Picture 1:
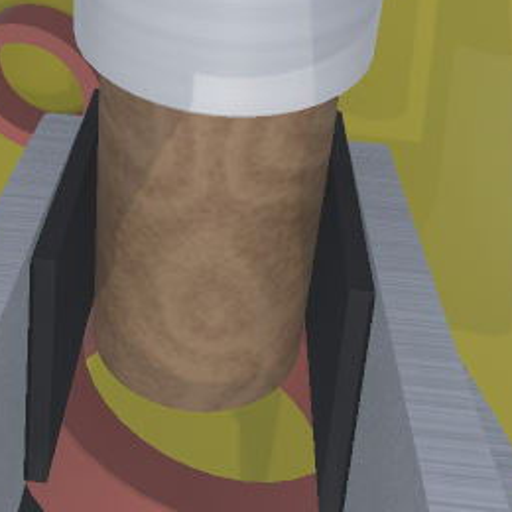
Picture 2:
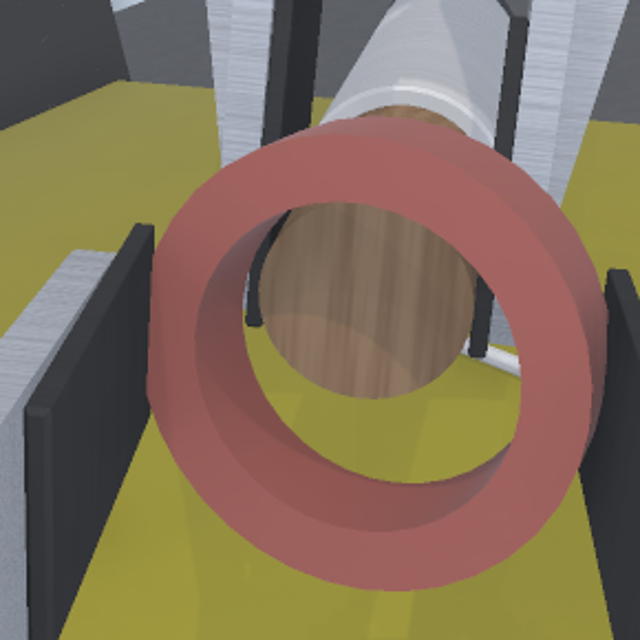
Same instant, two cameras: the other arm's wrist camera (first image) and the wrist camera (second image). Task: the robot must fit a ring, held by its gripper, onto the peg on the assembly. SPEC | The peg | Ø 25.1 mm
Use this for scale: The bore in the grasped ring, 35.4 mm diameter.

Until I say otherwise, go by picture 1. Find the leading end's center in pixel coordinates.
(221, 365)
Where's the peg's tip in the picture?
(196, 329)
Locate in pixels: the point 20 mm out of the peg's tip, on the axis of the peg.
(187, 440)
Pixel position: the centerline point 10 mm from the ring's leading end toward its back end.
(198, 422)
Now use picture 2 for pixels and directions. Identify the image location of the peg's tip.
(364, 302)
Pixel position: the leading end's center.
(387, 334)
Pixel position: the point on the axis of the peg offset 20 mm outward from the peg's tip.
(338, 382)
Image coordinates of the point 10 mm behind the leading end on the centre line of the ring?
(357, 363)
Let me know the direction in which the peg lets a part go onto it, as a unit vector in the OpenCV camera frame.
[0.17, -0.34, 0.92]
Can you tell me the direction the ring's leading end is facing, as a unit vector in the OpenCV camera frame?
[0.37, -0.22, 0.90]
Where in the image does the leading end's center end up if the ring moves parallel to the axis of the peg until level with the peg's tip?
(393, 311)
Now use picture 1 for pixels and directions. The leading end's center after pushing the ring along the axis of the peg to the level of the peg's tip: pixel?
(225, 328)
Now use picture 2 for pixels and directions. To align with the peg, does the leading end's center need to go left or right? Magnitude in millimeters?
3.5 mm left
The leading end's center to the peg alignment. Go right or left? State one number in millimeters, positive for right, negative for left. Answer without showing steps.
-3.5
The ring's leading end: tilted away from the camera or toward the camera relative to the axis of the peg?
away
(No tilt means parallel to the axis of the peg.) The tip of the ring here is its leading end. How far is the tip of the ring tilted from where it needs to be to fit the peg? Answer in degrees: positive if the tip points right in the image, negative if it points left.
+13°
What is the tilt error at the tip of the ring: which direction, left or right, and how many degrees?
Right, 13°
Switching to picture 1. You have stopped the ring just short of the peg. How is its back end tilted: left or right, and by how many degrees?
Left, 12°
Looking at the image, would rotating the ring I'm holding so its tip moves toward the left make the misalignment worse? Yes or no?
No
